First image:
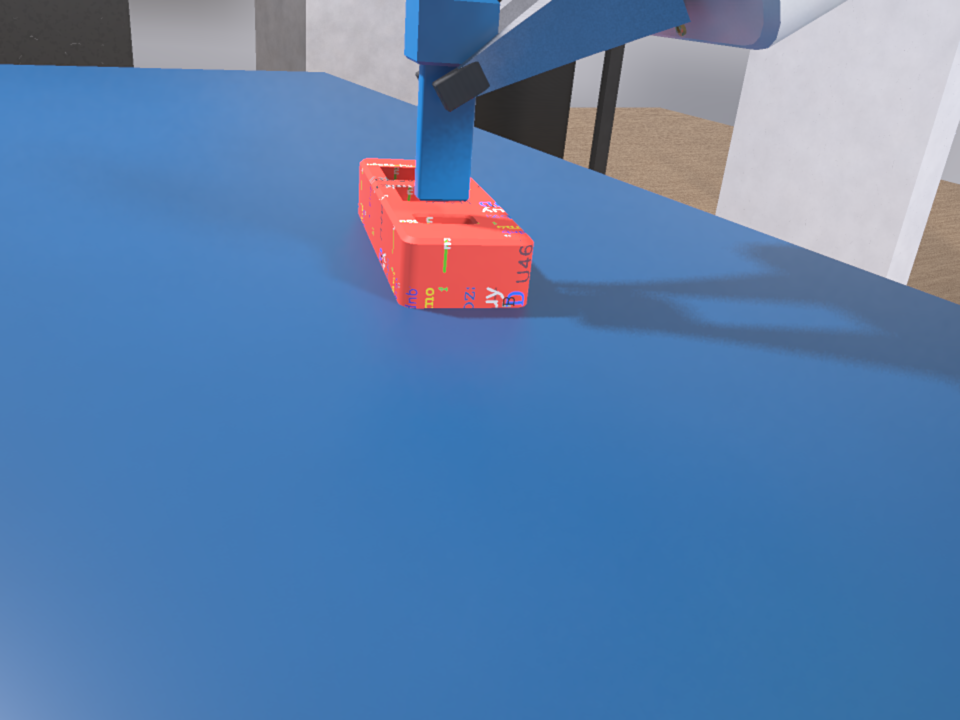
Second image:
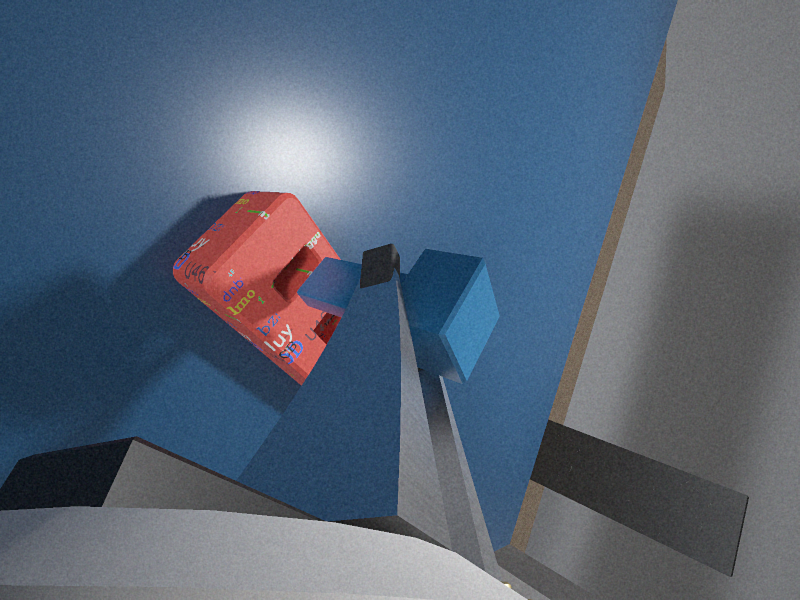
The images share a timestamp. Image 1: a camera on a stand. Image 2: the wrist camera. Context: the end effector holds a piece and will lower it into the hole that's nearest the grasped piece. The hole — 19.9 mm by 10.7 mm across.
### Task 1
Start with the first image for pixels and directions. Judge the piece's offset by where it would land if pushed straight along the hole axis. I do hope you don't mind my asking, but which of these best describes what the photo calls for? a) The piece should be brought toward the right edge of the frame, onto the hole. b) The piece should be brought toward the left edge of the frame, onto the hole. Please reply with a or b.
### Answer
a

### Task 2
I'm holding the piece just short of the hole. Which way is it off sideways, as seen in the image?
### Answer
Left.

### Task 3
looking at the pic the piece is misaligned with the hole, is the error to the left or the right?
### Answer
to the left

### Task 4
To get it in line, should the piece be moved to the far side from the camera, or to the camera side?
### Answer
To the camera side, 3.6 mm.

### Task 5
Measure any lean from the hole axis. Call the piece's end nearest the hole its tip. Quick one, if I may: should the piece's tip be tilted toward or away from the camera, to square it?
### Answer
Away

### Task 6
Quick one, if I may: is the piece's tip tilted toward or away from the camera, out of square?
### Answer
Toward
